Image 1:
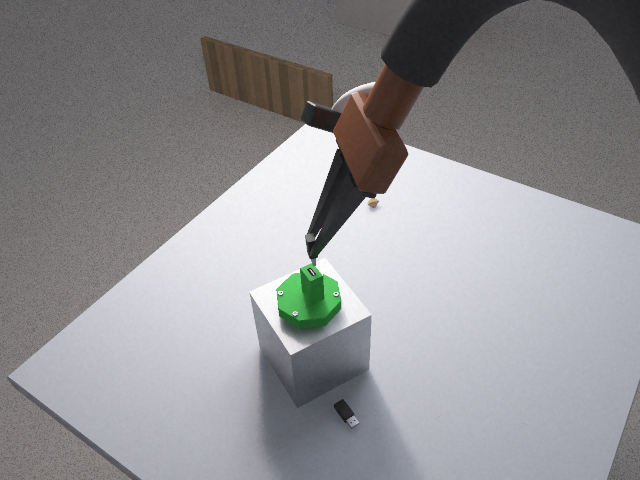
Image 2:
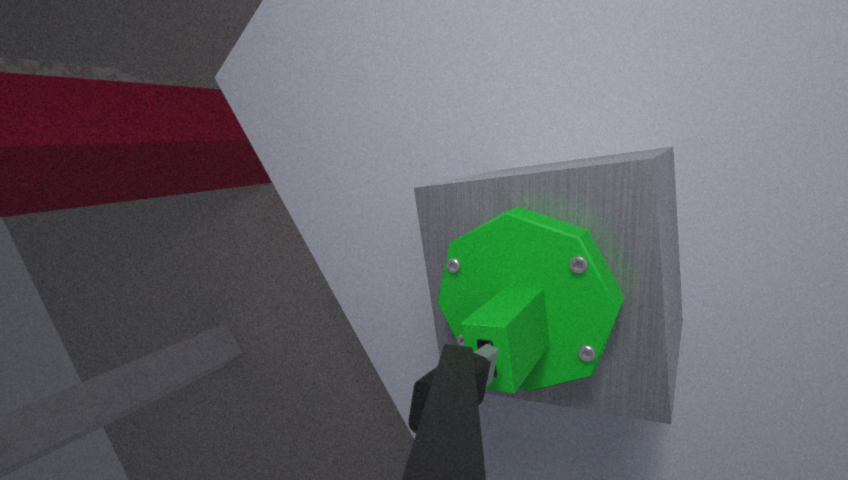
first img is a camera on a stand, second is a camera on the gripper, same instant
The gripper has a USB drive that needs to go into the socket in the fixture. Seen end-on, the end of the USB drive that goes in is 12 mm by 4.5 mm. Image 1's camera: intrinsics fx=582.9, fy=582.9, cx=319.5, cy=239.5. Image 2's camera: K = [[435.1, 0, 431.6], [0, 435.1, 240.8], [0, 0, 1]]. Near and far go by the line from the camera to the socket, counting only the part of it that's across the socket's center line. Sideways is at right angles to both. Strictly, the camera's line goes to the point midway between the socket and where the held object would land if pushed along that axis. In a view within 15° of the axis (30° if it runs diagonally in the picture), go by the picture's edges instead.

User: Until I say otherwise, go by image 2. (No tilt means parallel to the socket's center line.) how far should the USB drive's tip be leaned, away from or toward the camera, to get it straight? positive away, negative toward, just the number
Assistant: -5°
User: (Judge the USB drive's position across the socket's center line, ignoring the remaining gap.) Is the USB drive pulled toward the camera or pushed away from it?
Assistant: pulled
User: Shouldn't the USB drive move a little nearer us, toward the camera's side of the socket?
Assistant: No
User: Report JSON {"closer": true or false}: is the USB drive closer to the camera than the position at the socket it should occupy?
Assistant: {"closer": true}
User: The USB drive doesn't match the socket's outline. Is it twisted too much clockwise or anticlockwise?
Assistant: clockwise
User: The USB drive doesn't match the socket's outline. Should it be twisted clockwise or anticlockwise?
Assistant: anticlockwise
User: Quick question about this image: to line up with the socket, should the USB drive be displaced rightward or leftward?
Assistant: It should be displaced leftward.
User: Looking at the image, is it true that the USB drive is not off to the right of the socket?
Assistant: No
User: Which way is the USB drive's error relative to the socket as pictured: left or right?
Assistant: Right
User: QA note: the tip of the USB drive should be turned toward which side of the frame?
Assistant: Left
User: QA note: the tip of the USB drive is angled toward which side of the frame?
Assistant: Right
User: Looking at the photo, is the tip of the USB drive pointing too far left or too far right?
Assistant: It's pointing too far right.
